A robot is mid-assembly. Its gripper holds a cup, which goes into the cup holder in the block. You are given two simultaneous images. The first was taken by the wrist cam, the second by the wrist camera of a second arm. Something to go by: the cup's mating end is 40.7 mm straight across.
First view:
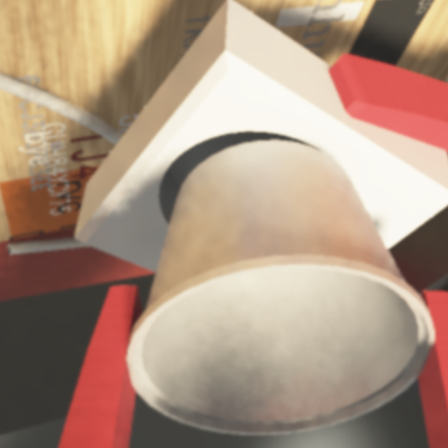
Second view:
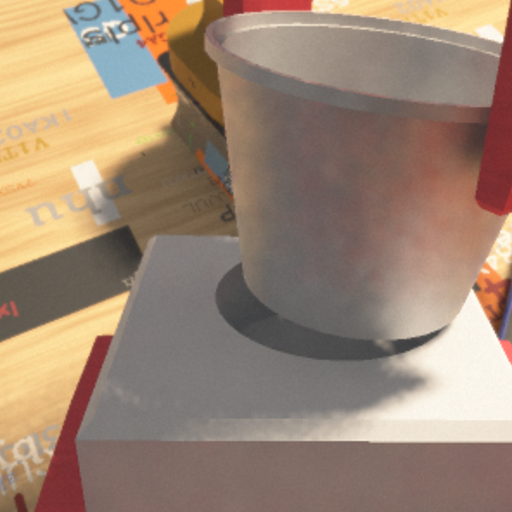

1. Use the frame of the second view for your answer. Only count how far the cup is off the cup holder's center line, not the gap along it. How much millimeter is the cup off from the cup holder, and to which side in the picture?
3.6 mm to the right
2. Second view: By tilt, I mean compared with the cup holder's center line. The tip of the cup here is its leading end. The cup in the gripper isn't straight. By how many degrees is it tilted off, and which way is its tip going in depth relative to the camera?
2°, tip away from the camera
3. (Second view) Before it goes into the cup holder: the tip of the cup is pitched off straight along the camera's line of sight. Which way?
Away from the lens
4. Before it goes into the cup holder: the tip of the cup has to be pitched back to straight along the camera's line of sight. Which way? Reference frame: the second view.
Toward the lens
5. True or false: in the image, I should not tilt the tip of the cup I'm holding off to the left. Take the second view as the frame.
True
